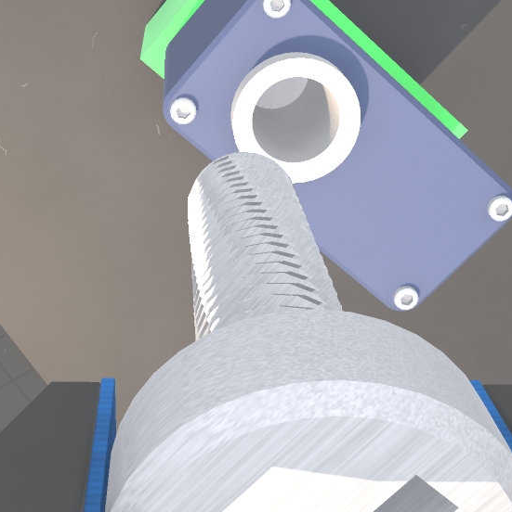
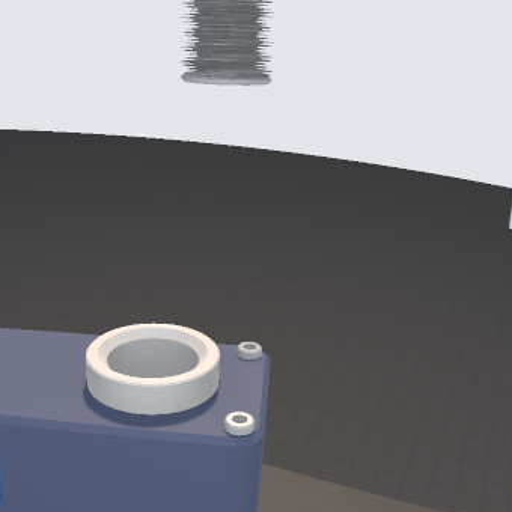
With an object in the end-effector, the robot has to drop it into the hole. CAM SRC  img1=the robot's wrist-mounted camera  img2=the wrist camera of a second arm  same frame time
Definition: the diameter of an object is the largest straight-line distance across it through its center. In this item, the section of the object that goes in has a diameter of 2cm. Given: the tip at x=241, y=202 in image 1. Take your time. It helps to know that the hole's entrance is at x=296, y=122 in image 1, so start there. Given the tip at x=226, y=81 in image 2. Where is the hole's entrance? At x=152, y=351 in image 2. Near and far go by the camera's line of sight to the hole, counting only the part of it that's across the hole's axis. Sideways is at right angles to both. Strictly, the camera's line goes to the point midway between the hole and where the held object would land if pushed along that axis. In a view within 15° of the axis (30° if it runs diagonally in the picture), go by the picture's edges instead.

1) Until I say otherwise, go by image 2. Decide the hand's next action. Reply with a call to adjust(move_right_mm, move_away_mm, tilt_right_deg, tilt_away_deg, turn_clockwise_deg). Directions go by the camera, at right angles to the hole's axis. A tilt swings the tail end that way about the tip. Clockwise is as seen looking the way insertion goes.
adjust(-15.4, -8.6, 0, 0, 0)
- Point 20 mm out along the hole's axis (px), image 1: x=308, y=145
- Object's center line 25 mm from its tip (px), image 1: x=253, y=255
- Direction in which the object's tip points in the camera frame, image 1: [0.00, -0.40, 0.92]
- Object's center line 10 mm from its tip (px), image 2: x=227, y=36
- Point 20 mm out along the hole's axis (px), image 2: x=151, y=269
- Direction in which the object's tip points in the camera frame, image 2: [-0.02, 0.88, 0.48]
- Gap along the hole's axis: 60.4 mm
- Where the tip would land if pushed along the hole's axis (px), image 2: x=217, y=335
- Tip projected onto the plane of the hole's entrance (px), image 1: x=224, y=118

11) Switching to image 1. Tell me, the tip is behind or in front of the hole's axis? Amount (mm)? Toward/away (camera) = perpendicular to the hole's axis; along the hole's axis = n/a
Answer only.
7.2 mm in front

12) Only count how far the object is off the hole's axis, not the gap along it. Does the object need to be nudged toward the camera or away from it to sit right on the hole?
Away from it
